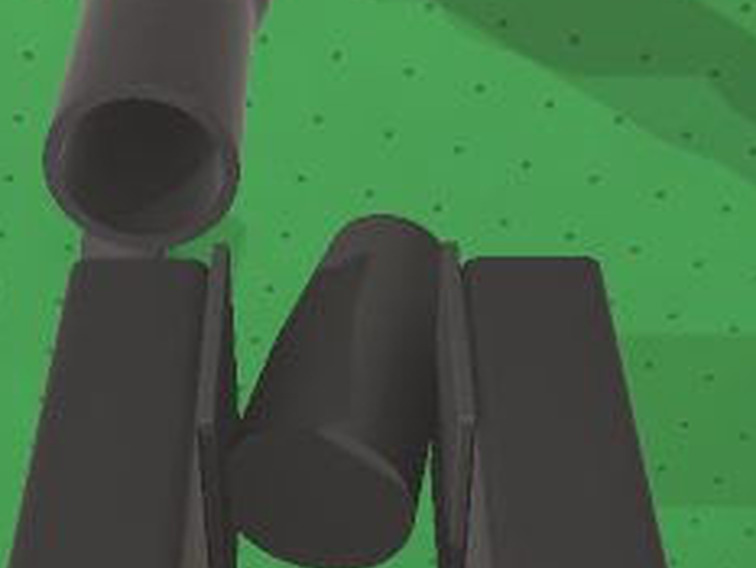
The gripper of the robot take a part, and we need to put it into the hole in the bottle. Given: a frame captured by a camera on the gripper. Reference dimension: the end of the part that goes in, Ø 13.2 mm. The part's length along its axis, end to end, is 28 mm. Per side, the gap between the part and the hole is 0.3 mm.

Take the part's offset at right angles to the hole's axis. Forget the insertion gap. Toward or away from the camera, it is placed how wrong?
Too far away from the camera
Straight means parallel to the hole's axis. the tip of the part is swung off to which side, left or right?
right
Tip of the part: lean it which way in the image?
Left
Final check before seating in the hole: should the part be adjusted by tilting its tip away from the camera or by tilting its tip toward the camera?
It should be adjusted by tilting its tip 2° away from the camera.
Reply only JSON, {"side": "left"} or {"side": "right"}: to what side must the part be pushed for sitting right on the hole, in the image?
{"side": "left"}
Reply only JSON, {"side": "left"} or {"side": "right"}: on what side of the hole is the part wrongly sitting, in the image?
{"side": "right"}
